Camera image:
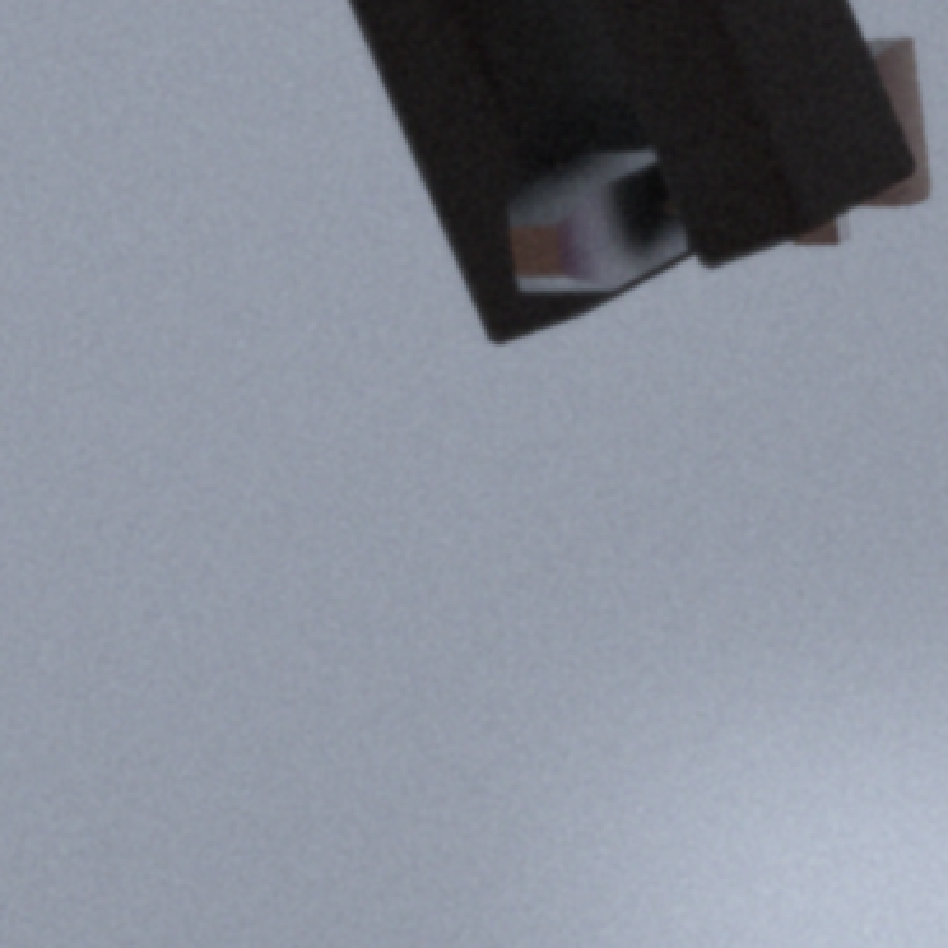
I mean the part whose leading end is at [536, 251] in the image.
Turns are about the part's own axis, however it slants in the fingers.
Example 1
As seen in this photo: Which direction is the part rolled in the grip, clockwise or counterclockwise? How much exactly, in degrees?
17° clockwise
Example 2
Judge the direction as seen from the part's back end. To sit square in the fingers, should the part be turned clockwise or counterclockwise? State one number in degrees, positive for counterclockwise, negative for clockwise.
-17
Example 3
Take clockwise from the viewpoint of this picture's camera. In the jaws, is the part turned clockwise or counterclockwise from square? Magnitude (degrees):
17° clockwise
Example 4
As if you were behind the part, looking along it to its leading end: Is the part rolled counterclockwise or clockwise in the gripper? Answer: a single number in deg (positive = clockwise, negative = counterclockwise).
-17
